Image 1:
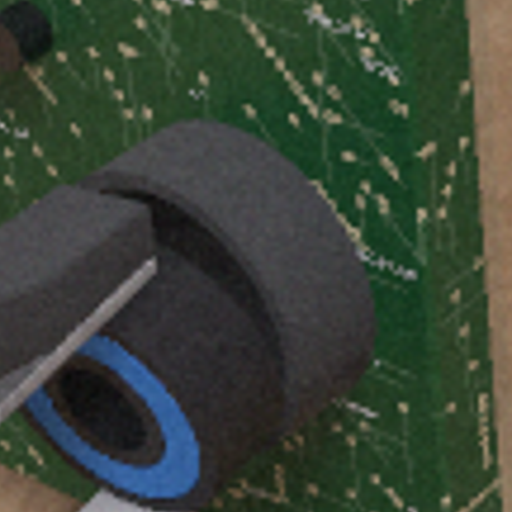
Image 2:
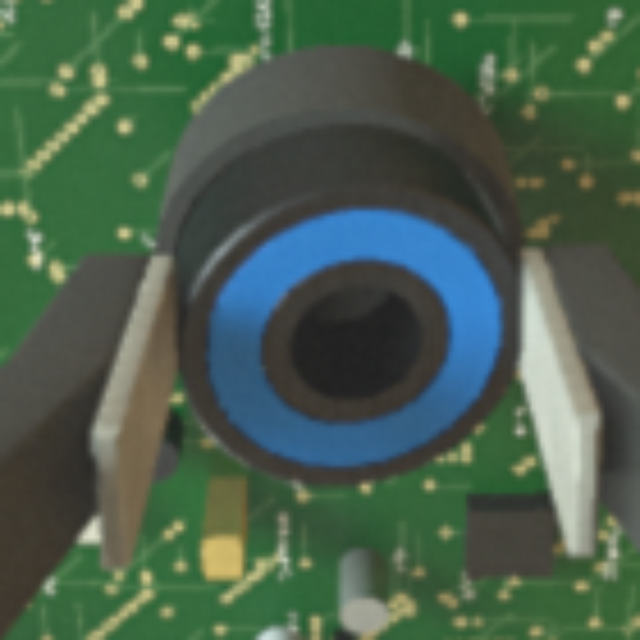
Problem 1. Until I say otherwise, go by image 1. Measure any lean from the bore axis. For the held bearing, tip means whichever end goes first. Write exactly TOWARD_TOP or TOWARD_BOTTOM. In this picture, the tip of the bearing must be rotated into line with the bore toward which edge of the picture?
TOWARD_BOTTOM
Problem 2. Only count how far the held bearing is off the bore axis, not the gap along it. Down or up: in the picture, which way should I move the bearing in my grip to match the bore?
up
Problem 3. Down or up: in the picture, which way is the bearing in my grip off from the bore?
down
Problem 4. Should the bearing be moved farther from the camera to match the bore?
Yes
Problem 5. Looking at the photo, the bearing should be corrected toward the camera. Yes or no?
No
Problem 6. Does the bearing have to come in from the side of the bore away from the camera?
No
